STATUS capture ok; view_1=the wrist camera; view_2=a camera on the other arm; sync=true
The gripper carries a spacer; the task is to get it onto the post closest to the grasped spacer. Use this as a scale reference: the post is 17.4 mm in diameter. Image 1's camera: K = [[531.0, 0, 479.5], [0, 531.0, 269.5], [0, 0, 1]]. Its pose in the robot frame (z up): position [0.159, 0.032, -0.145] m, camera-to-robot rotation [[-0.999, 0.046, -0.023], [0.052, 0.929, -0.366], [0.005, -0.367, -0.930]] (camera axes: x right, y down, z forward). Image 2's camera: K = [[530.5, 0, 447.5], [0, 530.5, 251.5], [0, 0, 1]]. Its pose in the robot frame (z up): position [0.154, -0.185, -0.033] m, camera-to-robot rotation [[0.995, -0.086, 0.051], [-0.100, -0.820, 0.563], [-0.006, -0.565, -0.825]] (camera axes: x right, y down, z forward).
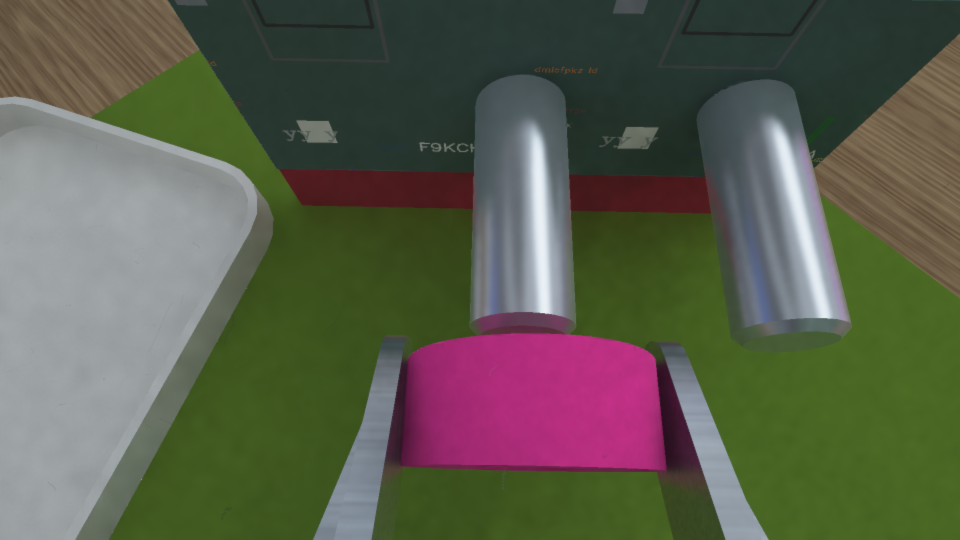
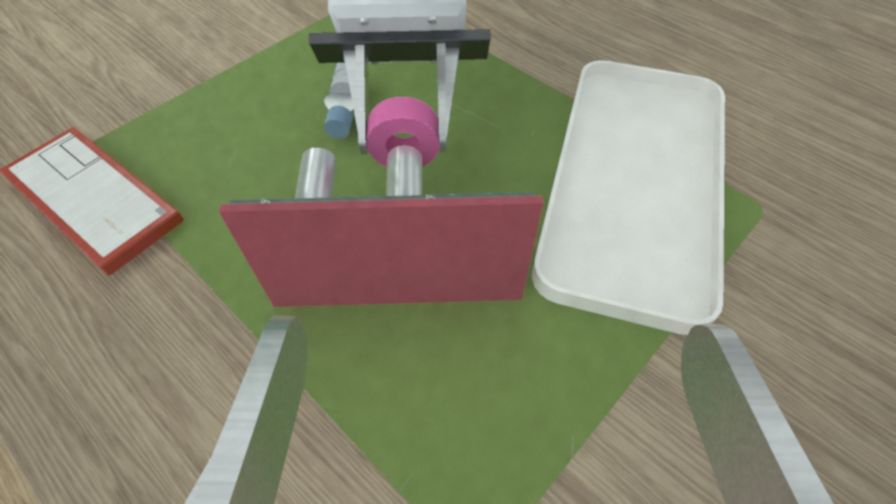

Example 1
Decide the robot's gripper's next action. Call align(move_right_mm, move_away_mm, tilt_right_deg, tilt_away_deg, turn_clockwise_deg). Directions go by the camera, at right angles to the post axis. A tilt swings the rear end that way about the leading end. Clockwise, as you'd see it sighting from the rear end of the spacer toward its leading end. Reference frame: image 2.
align(1.0, 2.3, 0, 0, 0)
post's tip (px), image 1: (522, 337)
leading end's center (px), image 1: (529, 363)
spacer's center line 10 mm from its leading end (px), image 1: (530, 430)
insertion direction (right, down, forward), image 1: [0.02, -0.93, 0.37]
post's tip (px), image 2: (404, 155)
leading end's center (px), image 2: (403, 145)
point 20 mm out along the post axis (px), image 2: (405, 128)
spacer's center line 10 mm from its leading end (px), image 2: (403, 132)
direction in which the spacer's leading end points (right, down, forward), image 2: [0.03, 0.82, -0.57]
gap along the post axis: 5 mm
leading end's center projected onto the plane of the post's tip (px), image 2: (403, 152)
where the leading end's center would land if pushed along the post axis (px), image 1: (528, 333)
